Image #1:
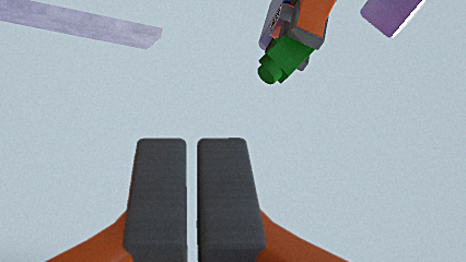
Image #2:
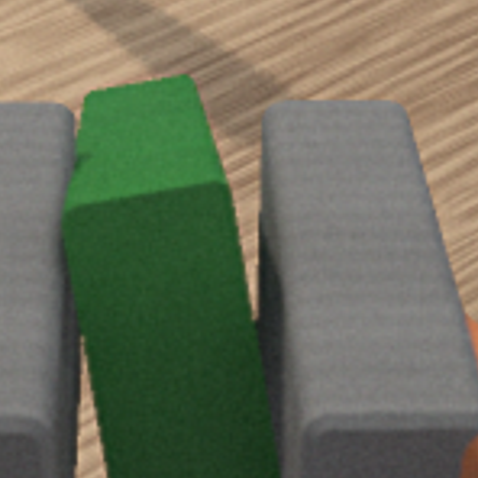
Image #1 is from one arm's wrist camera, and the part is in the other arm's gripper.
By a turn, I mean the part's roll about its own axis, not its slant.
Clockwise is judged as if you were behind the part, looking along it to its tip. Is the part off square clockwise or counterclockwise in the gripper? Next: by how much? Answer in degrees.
10° counterclockwise
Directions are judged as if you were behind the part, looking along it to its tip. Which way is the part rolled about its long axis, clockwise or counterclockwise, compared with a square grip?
Counterclockwise
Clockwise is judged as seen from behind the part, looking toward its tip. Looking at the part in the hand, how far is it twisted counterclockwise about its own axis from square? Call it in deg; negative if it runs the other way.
10
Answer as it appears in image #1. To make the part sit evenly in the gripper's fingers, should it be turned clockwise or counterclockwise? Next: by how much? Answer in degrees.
10° counterclockwise
